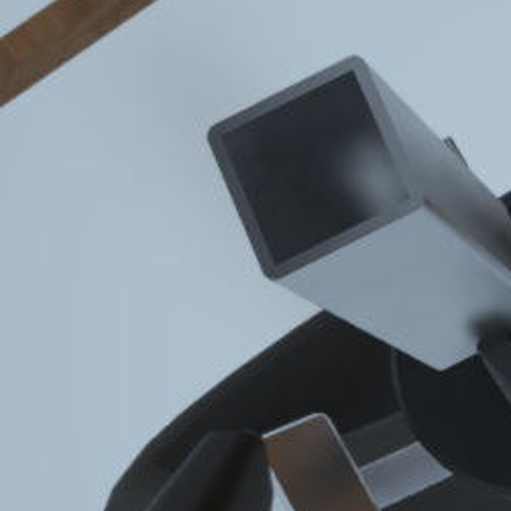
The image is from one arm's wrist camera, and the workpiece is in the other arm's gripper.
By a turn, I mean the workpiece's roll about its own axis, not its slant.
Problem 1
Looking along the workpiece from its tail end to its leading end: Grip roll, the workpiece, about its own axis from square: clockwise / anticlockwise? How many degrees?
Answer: anticlockwise, 5.8°
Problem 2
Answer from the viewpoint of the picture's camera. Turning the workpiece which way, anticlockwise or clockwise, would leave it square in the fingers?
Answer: anticlockwise
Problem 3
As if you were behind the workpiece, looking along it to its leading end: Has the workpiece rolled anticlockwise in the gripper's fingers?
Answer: yes
